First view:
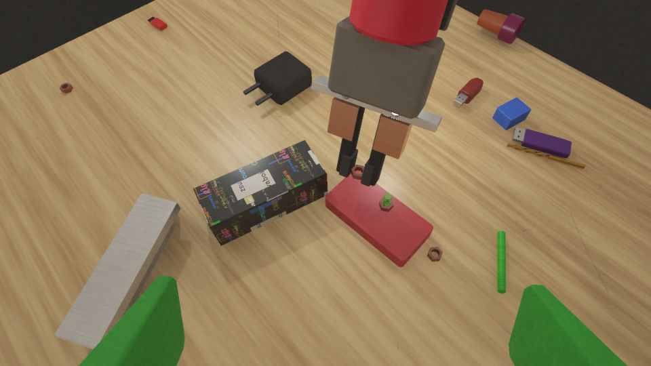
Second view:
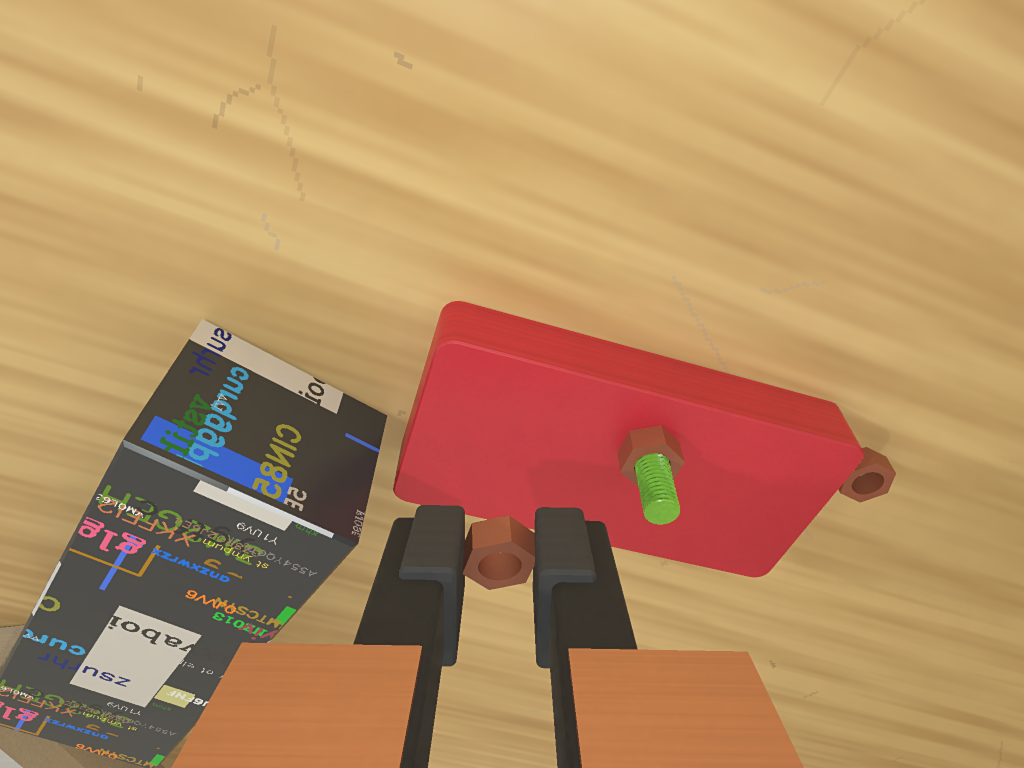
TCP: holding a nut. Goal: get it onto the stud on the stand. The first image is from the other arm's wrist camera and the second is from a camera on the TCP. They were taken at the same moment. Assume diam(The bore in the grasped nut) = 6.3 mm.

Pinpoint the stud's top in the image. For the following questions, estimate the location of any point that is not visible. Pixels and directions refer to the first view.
(387, 196)

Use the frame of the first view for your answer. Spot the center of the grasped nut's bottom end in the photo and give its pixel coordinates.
(357, 174)

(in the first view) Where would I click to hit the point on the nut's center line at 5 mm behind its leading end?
(358, 170)

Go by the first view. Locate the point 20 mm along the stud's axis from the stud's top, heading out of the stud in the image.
(391, 181)

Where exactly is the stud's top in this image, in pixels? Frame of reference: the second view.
(662, 512)

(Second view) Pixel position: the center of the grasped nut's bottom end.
(497, 538)

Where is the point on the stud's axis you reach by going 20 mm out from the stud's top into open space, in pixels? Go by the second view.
(685, 621)

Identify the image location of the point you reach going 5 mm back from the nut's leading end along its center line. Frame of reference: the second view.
(499, 565)

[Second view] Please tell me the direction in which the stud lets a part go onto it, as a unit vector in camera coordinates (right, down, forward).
[0.01, -0.60, 0.80]

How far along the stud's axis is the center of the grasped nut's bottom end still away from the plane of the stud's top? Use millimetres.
8.4 mm

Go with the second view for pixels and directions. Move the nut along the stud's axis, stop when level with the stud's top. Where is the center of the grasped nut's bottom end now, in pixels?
(499, 497)

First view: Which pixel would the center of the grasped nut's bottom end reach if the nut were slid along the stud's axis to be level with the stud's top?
(357, 180)

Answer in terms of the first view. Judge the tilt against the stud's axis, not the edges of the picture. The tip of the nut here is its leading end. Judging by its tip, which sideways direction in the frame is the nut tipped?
Left

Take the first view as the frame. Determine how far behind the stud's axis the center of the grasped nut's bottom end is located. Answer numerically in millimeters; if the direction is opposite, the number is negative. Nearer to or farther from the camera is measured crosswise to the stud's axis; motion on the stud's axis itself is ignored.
+10.2

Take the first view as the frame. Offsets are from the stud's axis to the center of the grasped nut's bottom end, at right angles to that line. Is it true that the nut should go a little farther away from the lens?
No
